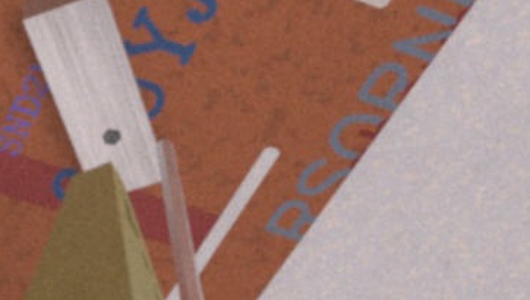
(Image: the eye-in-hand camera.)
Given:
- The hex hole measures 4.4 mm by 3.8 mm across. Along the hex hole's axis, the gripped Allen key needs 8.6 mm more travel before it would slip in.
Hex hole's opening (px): (111, 137)
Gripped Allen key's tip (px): (164, 146)
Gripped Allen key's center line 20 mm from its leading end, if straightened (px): (181, 205)
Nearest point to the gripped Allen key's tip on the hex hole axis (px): (116, 159)
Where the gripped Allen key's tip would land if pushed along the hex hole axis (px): (158, 123)
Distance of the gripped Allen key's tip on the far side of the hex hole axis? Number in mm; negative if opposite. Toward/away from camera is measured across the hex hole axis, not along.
-0.5
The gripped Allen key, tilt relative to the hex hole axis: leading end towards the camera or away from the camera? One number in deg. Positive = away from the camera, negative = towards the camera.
5
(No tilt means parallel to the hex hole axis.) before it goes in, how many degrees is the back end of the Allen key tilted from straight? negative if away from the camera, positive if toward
+5°
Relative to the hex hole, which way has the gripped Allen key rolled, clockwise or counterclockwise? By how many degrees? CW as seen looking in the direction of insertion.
6° counterclockwise
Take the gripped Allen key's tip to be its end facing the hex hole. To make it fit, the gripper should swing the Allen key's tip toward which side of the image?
Left
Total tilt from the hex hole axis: 6°
